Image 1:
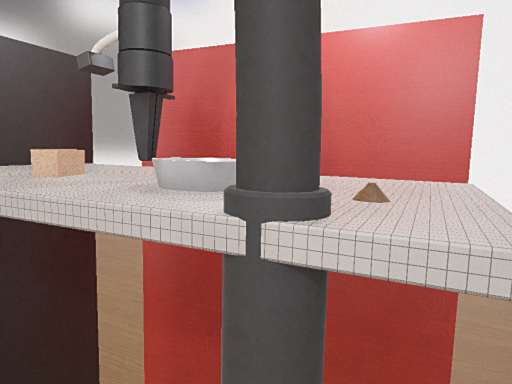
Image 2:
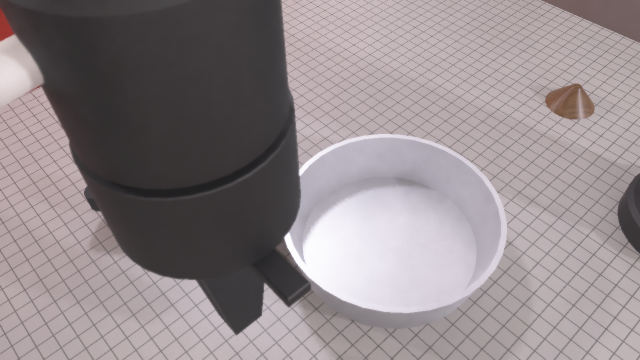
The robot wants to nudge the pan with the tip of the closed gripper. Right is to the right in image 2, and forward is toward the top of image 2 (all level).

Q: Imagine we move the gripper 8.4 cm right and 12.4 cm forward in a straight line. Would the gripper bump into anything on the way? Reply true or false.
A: true
